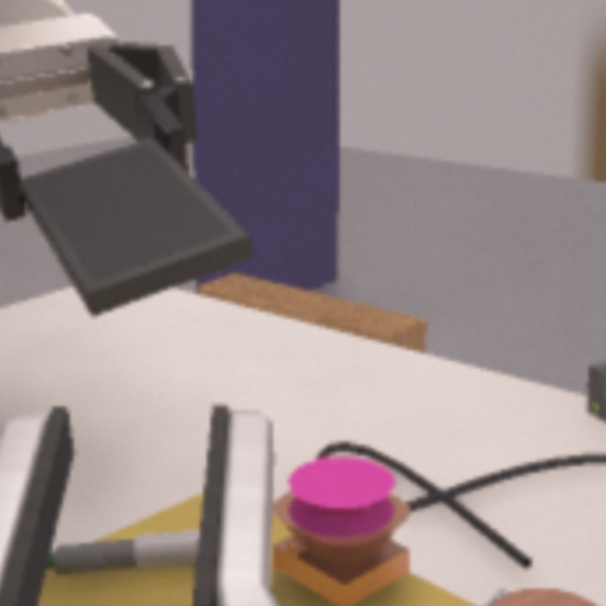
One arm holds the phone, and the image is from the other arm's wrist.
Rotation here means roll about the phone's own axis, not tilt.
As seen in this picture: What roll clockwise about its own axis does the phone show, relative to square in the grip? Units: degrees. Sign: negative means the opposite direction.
-6
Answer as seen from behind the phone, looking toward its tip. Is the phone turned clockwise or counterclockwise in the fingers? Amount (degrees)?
Clockwise, 6 degrees
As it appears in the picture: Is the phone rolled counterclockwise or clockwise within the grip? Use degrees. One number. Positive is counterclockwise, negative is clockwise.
6
